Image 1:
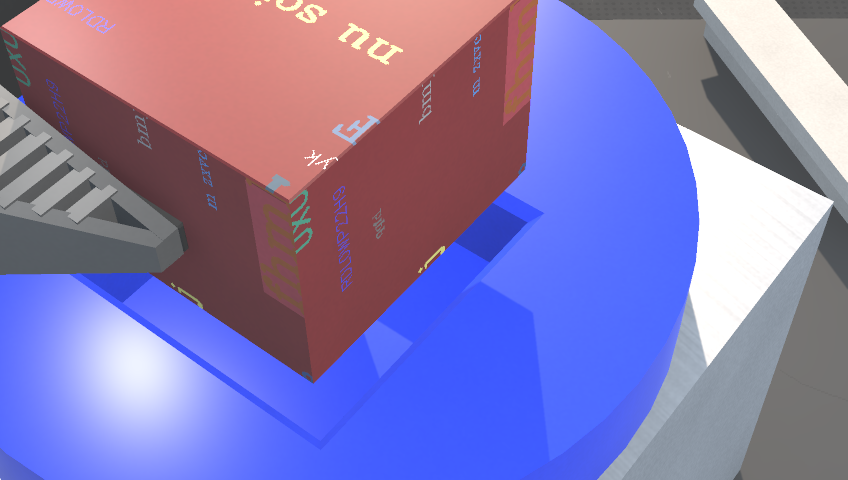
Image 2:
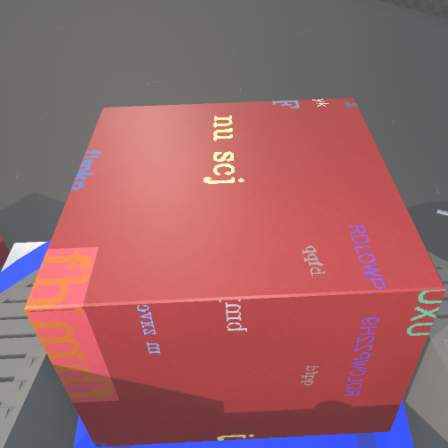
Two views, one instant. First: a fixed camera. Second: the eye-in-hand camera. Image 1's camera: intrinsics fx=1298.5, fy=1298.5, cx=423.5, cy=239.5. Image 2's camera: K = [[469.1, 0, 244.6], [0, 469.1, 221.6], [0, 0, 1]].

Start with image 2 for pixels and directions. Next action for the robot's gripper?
It's lined up and straight, so push it straight in.
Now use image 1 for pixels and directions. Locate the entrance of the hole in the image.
[302, 238]
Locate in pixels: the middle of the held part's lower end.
[297, 192]
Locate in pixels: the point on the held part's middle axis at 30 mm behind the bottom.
[279, 53]
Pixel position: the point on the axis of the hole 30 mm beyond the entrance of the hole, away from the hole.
[286, 111]
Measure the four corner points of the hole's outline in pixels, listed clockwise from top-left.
[71, 261], [289, 81], [528, 214], [319, 434]
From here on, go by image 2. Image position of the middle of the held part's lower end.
[238, 320]
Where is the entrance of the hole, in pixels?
[239, 350]
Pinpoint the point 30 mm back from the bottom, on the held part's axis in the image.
[234, 218]
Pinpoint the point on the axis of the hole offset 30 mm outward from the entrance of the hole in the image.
[236, 263]
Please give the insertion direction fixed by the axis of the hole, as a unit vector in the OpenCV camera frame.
[0.02, 0.76, 0.65]
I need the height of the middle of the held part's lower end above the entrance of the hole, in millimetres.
11.5 mm
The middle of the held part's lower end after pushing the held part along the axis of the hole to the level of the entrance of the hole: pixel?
[239, 350]
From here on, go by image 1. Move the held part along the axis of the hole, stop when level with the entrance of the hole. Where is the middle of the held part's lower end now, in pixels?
[303, 238]
